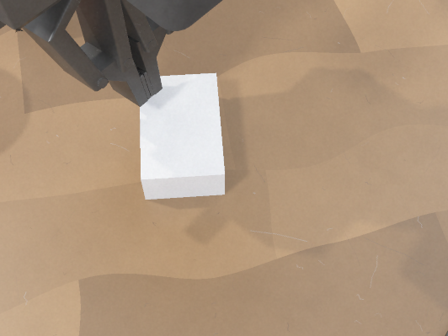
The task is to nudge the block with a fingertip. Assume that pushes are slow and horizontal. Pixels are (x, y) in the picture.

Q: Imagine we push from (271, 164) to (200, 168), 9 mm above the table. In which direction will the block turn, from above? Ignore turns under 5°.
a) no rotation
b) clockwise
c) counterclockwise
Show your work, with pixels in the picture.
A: In the picture, it goes mostly left.
The center of mass is at (181, 135).
The push's line passes below the center of mass.
Pushing left, below the center of mass, turns it clockwise.
Answer: b
